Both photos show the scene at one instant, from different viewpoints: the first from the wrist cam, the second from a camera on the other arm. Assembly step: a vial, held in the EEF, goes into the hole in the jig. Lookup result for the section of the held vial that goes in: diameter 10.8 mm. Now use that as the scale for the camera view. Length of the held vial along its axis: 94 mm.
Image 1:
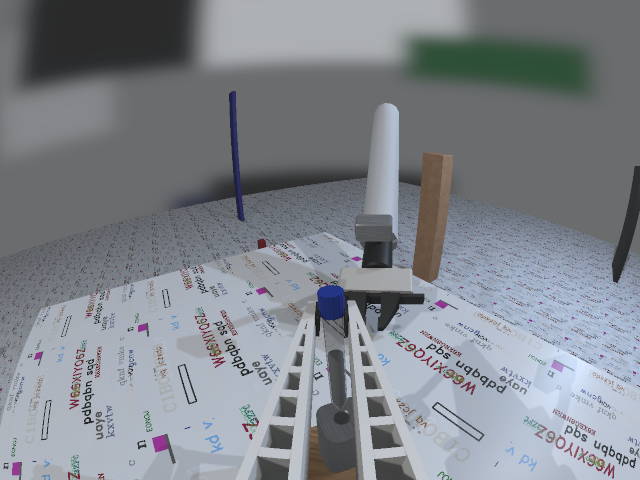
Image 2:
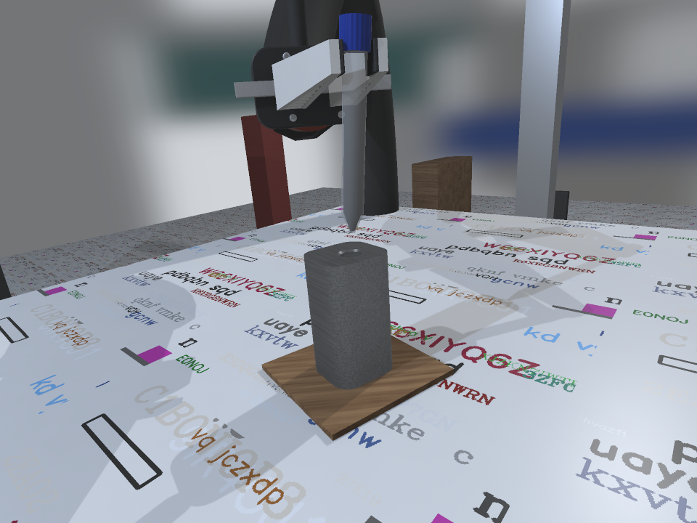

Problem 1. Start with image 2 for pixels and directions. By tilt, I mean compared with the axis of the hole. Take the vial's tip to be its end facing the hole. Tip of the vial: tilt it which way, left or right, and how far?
4.7° to the right
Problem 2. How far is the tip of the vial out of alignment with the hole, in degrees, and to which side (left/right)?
4.7 degrees, left
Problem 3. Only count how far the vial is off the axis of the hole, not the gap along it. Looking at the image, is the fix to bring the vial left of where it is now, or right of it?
The fix is to bring it left.
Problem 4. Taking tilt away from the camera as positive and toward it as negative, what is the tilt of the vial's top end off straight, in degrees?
-4.2°
